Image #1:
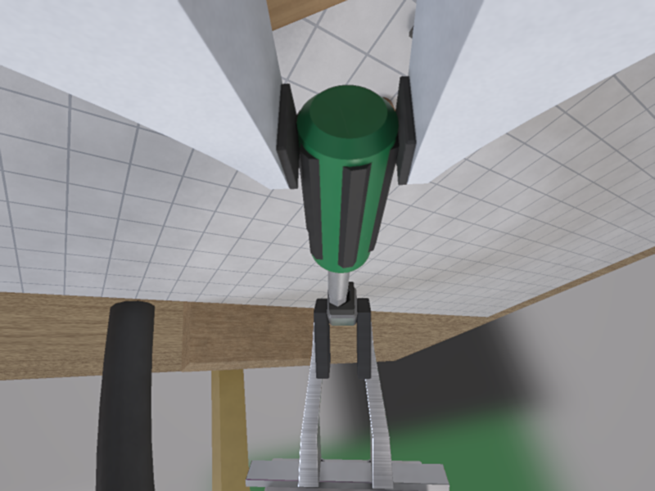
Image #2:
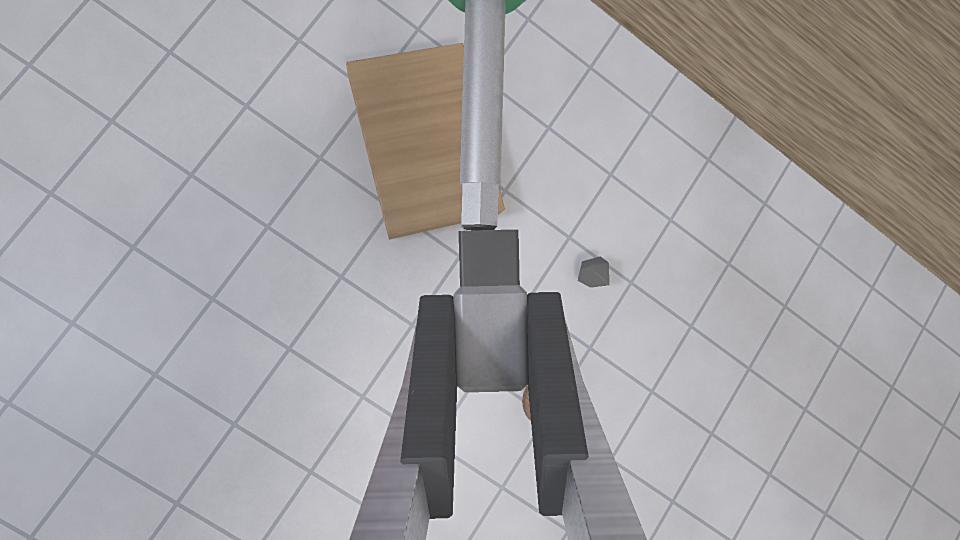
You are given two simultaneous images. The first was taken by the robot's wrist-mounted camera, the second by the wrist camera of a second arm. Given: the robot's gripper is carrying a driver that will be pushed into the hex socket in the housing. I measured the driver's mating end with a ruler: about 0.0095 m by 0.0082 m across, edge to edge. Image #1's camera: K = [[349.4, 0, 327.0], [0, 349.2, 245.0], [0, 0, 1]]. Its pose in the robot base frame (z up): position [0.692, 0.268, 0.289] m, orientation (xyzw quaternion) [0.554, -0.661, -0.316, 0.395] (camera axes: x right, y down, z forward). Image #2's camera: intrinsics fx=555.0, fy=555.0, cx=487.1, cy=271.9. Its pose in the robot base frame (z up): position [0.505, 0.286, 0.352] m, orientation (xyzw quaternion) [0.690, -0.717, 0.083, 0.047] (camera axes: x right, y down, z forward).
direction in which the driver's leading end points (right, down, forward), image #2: [-0.03, 1.00, -0.04]
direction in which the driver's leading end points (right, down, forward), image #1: [0.00, 0.47, 0.88]
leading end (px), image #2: [479, 229]
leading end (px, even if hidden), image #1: [337, 297]
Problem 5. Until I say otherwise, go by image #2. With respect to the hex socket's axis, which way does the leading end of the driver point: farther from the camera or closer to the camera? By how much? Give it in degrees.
closer, 4.5 degrees
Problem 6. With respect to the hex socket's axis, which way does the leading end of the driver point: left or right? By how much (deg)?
left, 3.1 degrees
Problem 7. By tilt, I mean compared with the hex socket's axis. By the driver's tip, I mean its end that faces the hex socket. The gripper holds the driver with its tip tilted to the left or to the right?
The tip is tilted to the left.
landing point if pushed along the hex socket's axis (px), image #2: [479, 231]
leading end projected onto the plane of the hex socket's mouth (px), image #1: [337, 298]
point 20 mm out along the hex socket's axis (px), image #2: [486, 145]
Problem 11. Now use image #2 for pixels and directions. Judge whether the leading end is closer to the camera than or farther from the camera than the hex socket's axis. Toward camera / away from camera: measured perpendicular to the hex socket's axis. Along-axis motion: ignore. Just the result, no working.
closer
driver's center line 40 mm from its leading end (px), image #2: [483, 59]
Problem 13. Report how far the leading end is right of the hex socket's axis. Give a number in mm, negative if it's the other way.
-2.2
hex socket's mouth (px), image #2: [488, 231]
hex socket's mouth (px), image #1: [341, 295]
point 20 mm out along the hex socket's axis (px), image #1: [340, 283]
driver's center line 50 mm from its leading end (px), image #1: [339, 254]
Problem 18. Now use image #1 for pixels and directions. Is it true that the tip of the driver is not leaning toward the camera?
No
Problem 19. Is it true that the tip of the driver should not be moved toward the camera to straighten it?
Yes
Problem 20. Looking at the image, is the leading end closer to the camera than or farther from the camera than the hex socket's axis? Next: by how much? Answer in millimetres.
closer, 1.3 mm
